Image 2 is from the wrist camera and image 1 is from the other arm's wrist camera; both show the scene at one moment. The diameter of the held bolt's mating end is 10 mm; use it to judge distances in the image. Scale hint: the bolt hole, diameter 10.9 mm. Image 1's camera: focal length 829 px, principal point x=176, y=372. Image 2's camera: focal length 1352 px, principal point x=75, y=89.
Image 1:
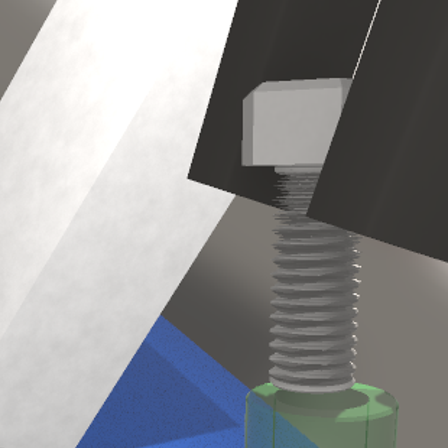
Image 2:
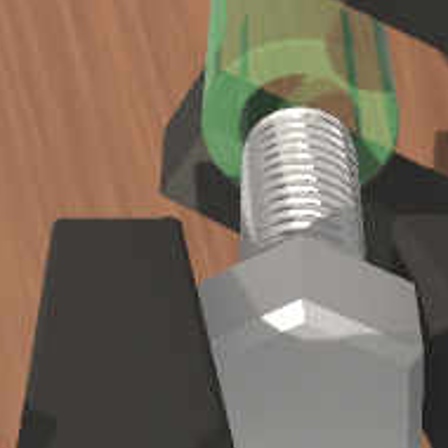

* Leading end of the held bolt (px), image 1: x=311, y=383
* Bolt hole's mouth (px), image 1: x=321, y=396
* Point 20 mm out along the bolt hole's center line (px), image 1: x=328, y=220
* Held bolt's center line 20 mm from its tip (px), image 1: x=318, y=204
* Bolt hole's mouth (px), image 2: x=299, y=127
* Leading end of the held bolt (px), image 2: x=299, y=151
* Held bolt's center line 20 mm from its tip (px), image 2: x=303, y=297
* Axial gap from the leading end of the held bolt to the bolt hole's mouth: 1.8 mm
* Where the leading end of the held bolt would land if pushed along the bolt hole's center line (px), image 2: x=298, y=140
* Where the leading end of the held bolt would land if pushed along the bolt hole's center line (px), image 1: x=310, y=398
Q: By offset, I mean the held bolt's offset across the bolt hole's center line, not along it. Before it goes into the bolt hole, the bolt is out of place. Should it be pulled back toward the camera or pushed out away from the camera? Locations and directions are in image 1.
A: Pushed out
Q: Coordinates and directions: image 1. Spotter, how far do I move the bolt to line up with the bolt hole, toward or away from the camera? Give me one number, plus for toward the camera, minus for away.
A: -0.9 mm
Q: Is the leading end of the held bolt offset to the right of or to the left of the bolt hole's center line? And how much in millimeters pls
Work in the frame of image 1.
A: 1.2 mm left
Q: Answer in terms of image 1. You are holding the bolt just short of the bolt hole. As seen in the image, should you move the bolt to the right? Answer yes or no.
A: Yes
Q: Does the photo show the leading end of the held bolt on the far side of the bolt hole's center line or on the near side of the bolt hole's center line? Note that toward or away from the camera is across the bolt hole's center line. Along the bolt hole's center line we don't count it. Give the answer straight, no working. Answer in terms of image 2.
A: Far side
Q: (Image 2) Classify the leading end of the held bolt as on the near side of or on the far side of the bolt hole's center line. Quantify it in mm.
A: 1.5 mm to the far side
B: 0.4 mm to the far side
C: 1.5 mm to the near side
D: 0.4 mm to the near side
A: A
